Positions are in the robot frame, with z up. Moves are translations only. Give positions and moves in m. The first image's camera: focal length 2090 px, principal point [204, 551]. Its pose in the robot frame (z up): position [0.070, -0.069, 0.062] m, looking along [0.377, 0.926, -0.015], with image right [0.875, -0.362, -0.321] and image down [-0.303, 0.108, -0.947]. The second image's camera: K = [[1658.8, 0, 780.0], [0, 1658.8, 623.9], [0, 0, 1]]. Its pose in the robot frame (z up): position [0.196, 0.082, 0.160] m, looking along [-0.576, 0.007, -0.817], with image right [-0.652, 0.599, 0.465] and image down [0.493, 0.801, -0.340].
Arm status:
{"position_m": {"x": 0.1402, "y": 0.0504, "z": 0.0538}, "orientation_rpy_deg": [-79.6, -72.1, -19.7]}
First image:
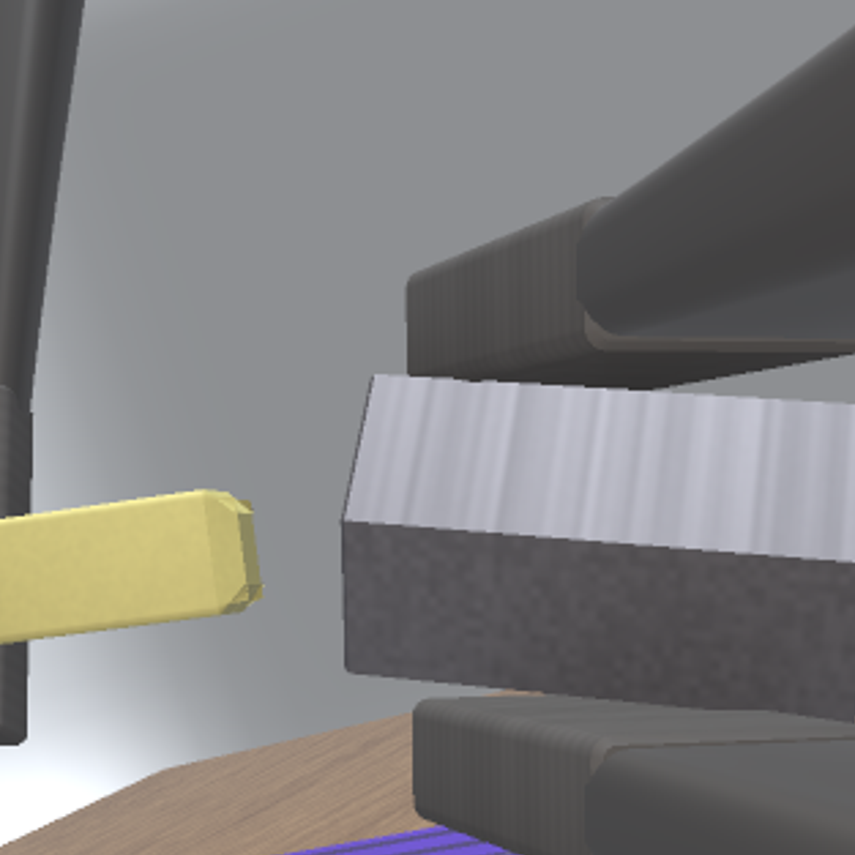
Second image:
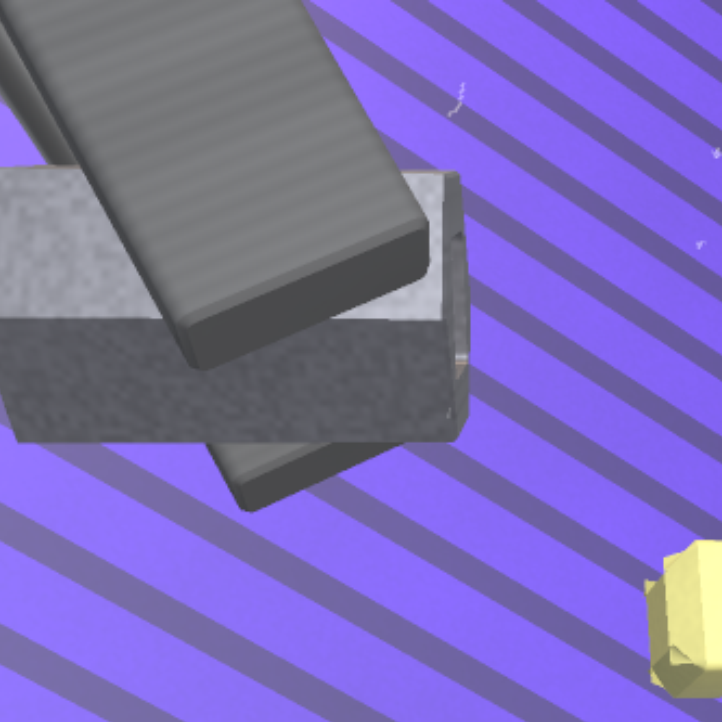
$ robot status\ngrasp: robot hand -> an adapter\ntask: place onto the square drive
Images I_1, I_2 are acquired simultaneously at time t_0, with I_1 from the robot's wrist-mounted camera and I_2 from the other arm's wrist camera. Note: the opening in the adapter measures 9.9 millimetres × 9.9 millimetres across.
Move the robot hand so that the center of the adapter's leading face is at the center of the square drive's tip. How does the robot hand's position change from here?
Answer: {"x": 0.0031, "y": 0.0272, "z": 0.0006}
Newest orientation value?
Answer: [-79.6, -72.1, -19.7]
